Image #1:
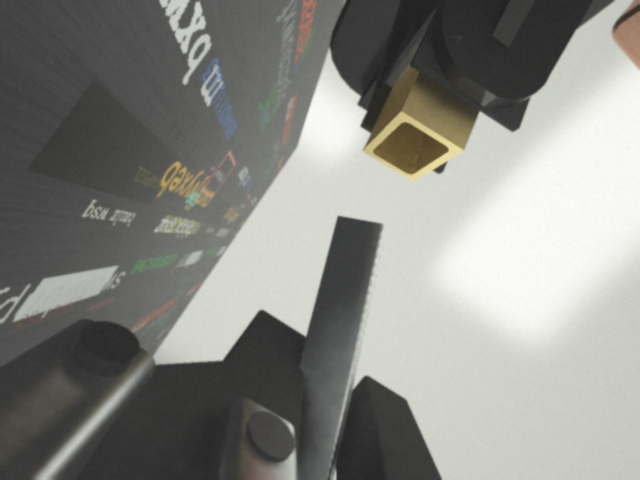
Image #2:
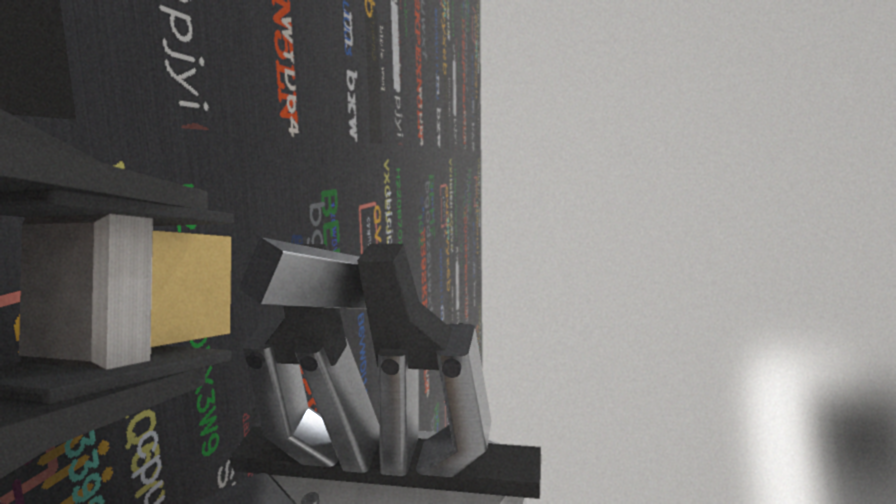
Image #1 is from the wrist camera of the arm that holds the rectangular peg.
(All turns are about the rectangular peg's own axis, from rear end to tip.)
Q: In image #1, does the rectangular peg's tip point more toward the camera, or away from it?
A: Away
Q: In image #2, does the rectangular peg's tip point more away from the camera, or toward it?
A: Toward
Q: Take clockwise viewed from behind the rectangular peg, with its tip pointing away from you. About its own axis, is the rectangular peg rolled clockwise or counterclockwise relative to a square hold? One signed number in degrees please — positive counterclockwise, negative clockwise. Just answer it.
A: 26
